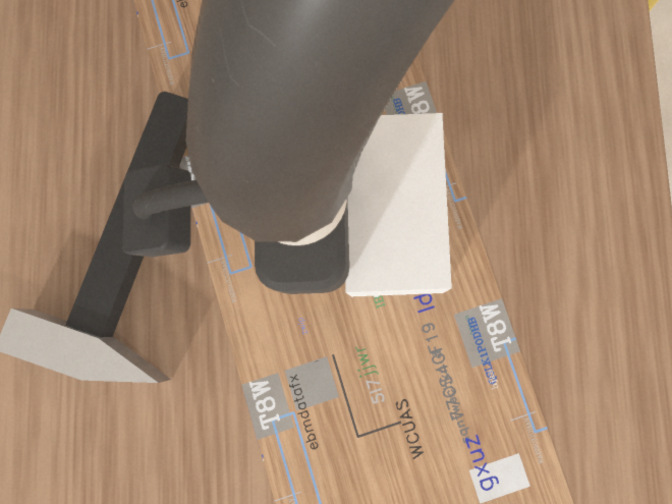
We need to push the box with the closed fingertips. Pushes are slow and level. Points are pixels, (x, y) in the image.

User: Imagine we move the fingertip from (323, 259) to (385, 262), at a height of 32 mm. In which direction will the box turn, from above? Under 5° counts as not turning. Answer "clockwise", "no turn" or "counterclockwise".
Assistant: counterclockwise
